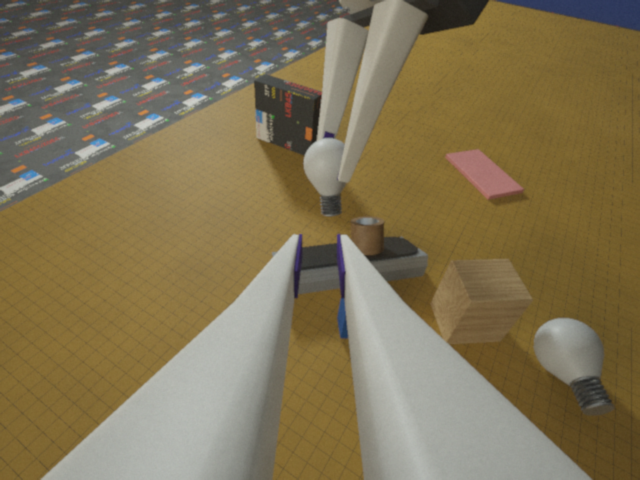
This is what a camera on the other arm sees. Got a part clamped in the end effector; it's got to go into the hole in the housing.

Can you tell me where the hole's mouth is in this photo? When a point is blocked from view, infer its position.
[367, 221]
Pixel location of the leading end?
[331, 213]
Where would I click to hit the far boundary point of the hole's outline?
[366, 217]
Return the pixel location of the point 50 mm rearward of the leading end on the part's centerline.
[327, 149]
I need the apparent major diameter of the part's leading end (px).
19 px
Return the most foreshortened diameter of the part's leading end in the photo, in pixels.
5 px
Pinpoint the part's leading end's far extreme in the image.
[332, 211]
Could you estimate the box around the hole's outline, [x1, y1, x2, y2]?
[356, 217, 378, 224]
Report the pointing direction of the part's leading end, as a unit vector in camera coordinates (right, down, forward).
[0.07, 0.94, 0.33]
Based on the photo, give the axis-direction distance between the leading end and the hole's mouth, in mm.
5 mm
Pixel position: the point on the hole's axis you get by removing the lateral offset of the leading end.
[367, 215]
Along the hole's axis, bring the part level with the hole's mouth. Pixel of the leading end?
[331, 219]
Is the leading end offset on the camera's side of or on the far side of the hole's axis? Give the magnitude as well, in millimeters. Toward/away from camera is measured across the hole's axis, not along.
Can't tell exactly from this view: somewhere between 2 mm to the camera's side and 10 mm to the far side. A closer look or another angle would help.
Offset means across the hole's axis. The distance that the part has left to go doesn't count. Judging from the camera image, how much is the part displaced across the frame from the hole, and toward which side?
28 mm toward the left
